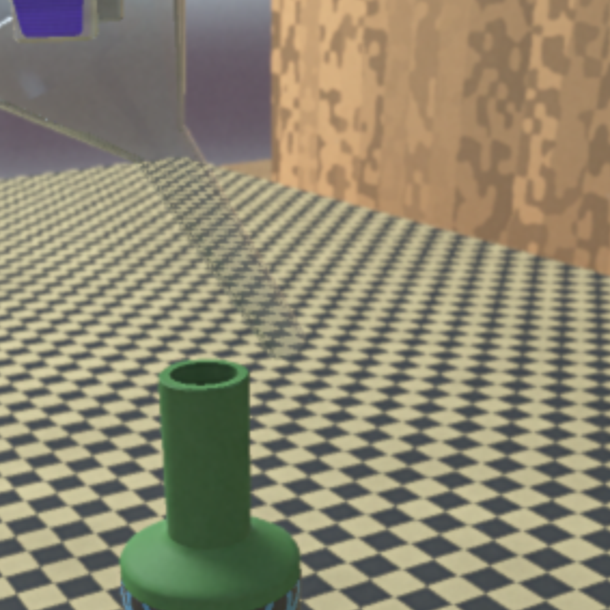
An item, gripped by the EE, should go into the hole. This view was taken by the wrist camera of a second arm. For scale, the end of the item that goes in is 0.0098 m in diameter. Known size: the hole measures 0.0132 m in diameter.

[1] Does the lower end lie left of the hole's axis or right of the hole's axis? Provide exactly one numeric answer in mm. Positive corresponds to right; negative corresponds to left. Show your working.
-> Lower end at [286, 344], hole at [203, 373]
Gap along the axis ≈ 4.1 mm
Pushed straight in, it lands at [286, 364]
Its miss has a component of 83.1 px right
Scale that way ≈ 5.22 px/mm
Offset = 83.1 / 5.22 = 15.9 mm
Final answer: 15.9

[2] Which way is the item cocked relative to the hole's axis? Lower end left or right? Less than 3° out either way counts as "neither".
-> Right

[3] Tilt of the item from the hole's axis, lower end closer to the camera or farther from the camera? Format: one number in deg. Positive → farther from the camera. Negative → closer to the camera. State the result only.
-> 21

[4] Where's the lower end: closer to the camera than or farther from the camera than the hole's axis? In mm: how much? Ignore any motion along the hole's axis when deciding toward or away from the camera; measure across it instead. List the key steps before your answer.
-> Lower end at [286, 344], hole at [203, 373]
Gap along the axis ≈ 4.1 mm
Pushed straight in, it lands at [286, 364]
Its miss has a component of 6.4 px farther from the camera
Scale that way ≈ 1.75 px/mm
Offset = 6.4 / 1.75 = 3.7 mm
Final answer: 3.7 mm farther

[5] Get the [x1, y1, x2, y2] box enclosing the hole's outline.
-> [169, 361, 237, 385]

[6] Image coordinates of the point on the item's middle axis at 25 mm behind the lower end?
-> [223, 243]

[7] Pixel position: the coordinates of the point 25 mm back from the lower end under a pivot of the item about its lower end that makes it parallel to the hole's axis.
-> [288, 205]

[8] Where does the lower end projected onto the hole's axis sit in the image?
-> [203, 352]
